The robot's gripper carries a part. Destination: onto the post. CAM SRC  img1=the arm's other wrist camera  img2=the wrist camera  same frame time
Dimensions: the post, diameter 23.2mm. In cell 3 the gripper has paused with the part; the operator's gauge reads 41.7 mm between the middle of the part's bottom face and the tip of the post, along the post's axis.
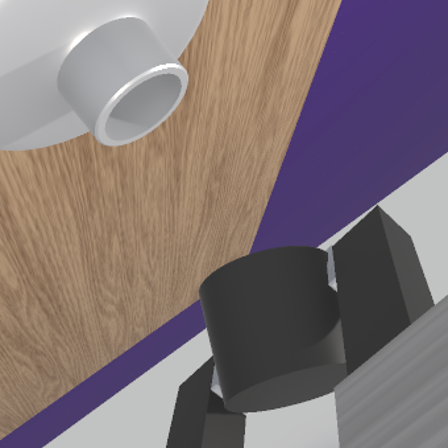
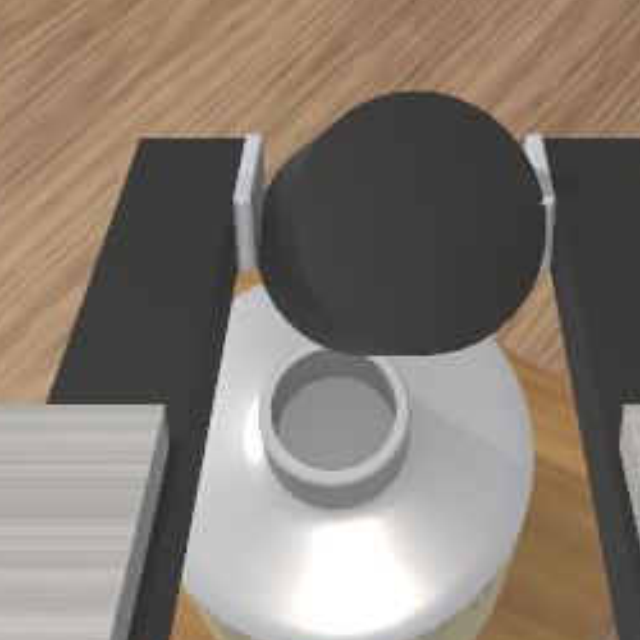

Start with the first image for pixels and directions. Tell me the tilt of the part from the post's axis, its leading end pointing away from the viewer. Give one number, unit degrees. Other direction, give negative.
14
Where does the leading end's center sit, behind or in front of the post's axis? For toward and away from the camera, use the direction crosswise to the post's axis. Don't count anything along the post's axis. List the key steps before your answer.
The first image: leading end at (265,277), post at (144,108)
The second image: leading end at (366,240), post at (333,408)
Let g be the gap along the axis, d the offset away from the first image's camera, and s the offset to the right in the first image
s ≈ -2.6 mm
In the first image it looks 41.5 mm out along the axis: 0.9 g + 0.43 d = 41.5
In the second image it looks 19.8 mm out along the axis: 0.33 g + 0.82 d + 0.46 s = 19.8
Solving: g = 41.9 mm, d = 8.7 mm
Final answer: Behind
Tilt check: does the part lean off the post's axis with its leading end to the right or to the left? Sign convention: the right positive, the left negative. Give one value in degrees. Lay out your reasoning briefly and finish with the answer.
Leading end at (265,277)
20 mm back along its center line: (290,367)
If it were straight, that would be at (326,352)
The difference has a component of 37.4 px to the left
At about 4.96 px/mm, that's 37.4 / 4.96 = 7.5 mm
Its rear end leans asin(7.5 / 20) = 22° that way, so its leading end points to the right
Final answer: 22
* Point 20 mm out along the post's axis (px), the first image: (203,180)
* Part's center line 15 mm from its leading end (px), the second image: (399,228)
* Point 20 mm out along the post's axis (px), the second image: (327,359)
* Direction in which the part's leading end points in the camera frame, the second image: [-0.27, 0.19, 0.94]
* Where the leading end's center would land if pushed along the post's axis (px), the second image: (371,360)
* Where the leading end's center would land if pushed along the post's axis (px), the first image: (146,130)
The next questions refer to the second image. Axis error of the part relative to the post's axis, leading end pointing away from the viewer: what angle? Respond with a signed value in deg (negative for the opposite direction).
22
